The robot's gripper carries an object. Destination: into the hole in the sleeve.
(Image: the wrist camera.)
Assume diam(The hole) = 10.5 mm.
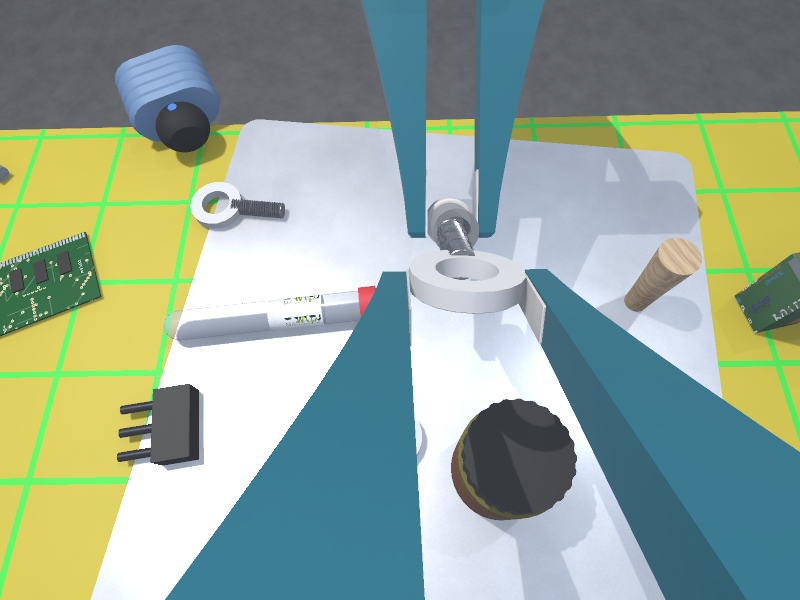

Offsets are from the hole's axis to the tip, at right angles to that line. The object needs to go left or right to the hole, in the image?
Right

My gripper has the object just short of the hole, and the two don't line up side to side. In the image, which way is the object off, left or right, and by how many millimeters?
Left, 1.9 mm

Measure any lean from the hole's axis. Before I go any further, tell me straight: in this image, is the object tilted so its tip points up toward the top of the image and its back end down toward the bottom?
Yes

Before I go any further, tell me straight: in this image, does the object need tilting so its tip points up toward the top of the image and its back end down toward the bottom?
No
